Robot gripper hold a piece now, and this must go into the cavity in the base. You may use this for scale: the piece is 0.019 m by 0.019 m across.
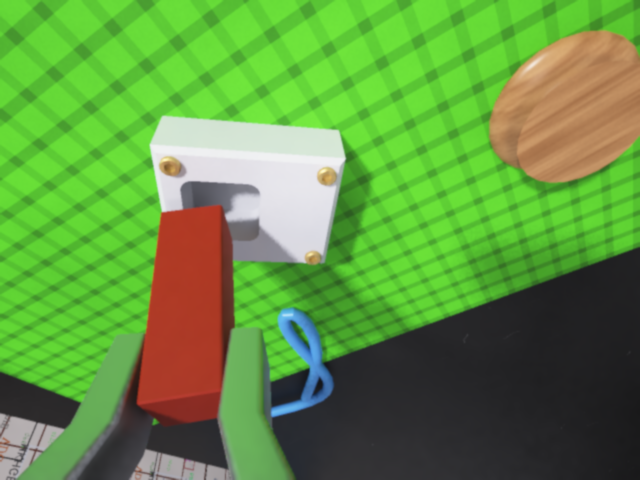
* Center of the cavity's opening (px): (221, 213)
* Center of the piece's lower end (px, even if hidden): (198, 227)
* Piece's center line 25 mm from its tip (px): (196, 291)
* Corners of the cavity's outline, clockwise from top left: (178, 179), (260, 184), (258, 241), (186, 238)
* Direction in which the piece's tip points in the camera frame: [-0.16, -0.77, 0.62]
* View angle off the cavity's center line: 40.4°
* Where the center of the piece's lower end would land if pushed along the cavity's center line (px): (201, 215)

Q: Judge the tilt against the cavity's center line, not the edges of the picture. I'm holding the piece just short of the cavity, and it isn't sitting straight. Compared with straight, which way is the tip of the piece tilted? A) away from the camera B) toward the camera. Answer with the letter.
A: B

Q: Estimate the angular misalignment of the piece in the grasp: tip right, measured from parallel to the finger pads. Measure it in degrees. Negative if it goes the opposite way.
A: -6.4

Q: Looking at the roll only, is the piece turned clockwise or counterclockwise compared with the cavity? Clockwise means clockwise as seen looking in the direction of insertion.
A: Counterclockwise

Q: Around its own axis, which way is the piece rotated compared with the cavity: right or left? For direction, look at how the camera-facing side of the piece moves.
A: Left

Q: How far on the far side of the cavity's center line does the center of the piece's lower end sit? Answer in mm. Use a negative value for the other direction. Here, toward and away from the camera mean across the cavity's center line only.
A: 2.5

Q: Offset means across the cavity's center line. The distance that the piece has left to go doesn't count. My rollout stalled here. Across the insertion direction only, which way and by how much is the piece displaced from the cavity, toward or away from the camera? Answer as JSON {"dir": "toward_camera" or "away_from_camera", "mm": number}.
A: {"dir": "away_from_camera", "mm": 2.5}

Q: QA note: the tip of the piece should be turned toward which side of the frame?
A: Right

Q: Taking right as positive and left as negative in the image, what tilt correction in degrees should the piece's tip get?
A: 6.4°
